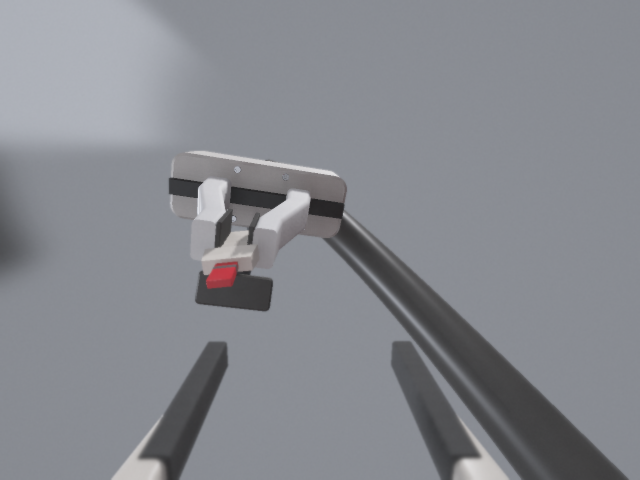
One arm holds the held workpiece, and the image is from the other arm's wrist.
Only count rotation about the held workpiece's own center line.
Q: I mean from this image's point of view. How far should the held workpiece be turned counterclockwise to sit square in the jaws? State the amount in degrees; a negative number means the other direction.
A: -13
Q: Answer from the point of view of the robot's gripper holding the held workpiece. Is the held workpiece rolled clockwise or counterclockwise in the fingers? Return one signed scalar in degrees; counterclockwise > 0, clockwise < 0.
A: -13
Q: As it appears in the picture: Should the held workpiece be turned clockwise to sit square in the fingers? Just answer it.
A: Yes
